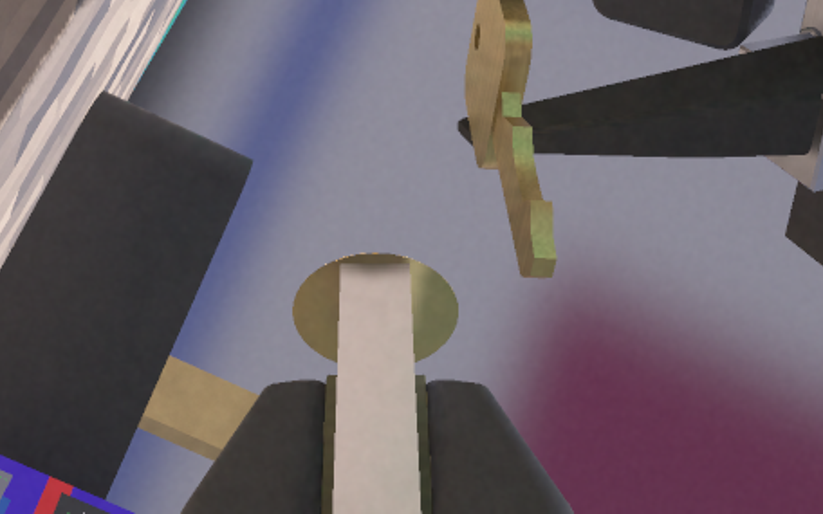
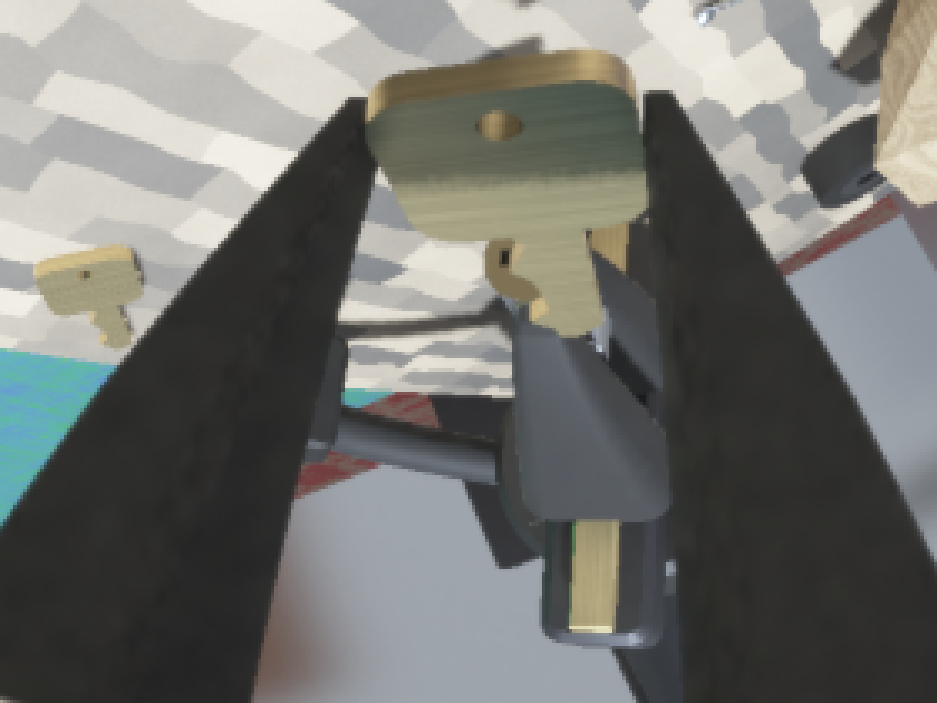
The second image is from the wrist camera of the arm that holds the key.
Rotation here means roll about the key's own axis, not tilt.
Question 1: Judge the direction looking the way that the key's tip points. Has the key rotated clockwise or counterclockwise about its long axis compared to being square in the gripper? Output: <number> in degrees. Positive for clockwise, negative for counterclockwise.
-3.1
